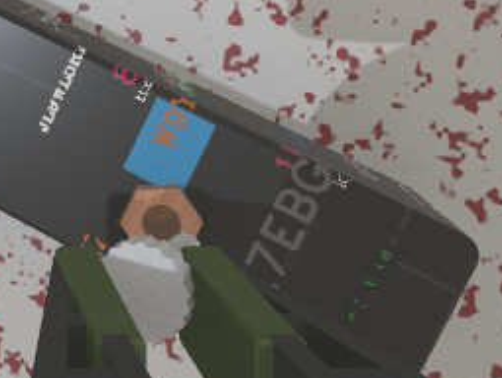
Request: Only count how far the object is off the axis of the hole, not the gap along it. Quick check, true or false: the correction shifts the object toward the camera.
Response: True
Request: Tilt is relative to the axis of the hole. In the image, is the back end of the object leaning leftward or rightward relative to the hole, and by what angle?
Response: Leftward, 19.3°
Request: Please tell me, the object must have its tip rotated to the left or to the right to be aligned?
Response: To the left.
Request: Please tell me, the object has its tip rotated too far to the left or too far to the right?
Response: Too far to the right.
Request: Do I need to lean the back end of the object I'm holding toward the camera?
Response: No.
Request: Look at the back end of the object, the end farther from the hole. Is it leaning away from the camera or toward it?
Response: Toward it
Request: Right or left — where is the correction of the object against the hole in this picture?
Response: Left
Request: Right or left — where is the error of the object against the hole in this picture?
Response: Right
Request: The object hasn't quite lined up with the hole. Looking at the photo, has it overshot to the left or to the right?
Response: It has overshot to the right.
